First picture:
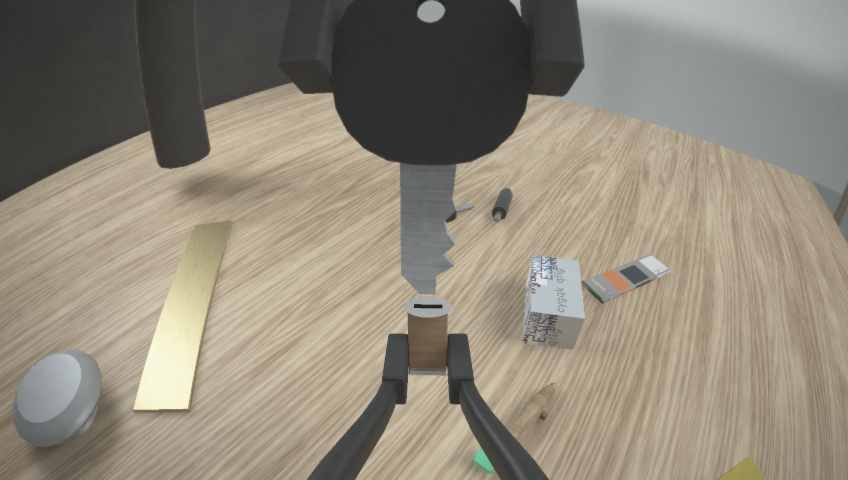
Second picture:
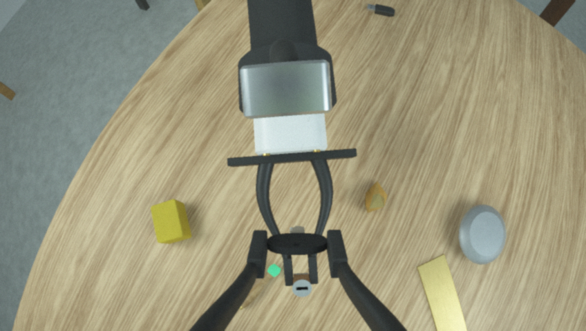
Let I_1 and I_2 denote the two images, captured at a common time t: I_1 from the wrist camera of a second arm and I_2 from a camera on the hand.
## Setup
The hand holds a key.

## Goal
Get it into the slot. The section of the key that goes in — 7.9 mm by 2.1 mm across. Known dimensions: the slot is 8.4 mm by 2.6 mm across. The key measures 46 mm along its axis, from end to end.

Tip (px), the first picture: [428, 291]
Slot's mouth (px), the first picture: [428, 306]
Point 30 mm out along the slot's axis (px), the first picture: [428, 207]
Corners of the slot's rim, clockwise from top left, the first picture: [414, 304], [442, 304], [442, 308], [413, 308]
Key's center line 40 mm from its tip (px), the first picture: [430, 17]
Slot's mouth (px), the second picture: [302, 288]
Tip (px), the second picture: [297, 227]
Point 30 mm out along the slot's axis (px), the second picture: [303, 308]
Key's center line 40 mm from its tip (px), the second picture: [297, 247]
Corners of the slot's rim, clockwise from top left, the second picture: [295, 287], [307, 286], [308, 289], [296, 290]
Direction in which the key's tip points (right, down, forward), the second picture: [0.00, 0.03, 1.00]
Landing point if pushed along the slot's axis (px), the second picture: [296, 218]
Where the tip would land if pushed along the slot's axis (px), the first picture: [427, 429]
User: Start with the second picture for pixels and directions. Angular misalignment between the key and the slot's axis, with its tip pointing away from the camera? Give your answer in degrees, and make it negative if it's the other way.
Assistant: 0
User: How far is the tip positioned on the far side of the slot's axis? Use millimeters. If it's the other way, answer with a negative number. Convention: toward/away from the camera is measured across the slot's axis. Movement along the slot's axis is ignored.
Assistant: -51.7
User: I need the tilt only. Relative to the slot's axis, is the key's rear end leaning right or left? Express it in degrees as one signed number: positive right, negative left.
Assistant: 0
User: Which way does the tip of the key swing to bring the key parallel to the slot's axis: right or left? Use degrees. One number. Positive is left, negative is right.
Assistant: 0
